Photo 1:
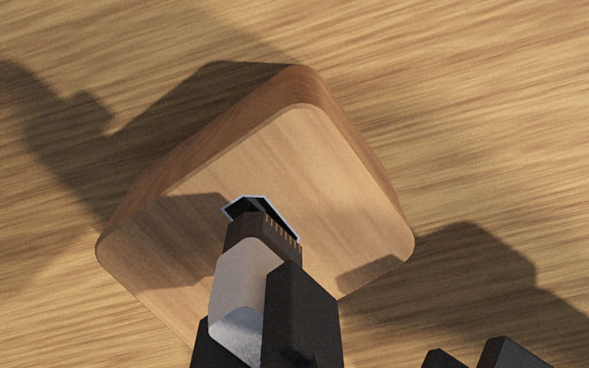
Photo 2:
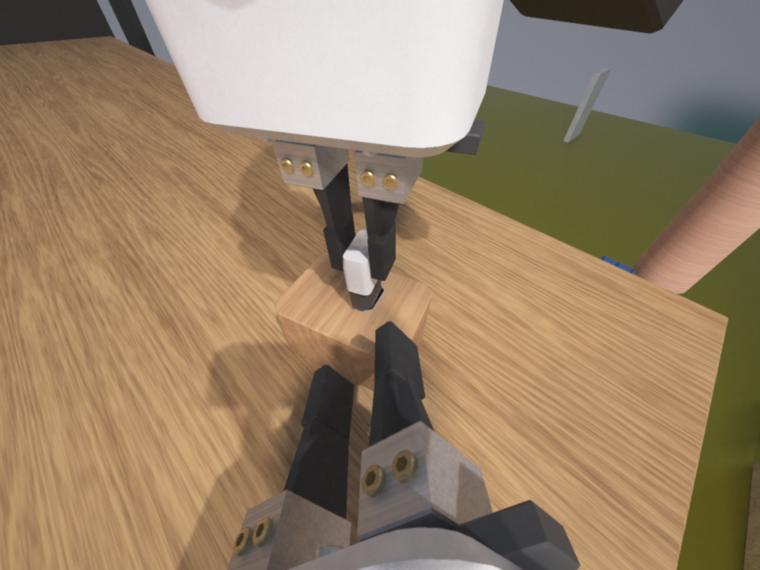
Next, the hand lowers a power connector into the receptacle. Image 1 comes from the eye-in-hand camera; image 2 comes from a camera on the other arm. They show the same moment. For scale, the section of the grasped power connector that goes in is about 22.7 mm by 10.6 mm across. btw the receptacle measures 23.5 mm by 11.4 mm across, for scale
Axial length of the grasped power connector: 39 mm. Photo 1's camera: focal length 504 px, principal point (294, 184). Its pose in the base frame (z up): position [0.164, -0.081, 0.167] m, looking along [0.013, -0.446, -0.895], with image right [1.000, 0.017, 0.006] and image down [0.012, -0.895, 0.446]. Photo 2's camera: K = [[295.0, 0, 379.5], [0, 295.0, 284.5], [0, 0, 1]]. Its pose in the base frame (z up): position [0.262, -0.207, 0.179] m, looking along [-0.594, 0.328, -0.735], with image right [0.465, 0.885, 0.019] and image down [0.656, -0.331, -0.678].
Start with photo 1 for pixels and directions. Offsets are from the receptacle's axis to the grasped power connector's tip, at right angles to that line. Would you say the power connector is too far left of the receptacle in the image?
No
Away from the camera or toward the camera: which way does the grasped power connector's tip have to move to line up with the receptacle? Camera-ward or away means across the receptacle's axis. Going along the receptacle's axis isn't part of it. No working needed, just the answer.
Toward
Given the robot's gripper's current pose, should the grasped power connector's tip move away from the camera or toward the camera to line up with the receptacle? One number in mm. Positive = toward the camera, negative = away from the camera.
2
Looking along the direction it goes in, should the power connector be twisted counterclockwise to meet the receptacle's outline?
No.
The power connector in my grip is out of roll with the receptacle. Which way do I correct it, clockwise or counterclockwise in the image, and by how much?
Clockwise, by 5°.
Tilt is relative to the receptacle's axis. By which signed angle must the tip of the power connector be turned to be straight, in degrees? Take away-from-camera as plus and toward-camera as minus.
+4°
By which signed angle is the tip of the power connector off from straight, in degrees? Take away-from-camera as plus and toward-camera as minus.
-4°
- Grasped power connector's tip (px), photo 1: (269, 239)
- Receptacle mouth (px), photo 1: (265, 228)
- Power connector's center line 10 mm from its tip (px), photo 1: (267, 261)
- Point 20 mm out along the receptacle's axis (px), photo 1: (261, 269)
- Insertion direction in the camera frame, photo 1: [-0.01, -0.45, 0.90]
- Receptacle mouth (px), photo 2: (370, 296)
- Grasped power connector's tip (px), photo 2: (368, 295)
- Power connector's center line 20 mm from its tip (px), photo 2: (365, 272)
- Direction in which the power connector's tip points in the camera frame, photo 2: [0.04, 0.66, 0.75]
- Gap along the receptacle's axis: 3 mm
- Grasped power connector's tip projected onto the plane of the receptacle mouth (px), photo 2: (368, 298)
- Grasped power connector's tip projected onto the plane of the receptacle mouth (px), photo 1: (269, 233)
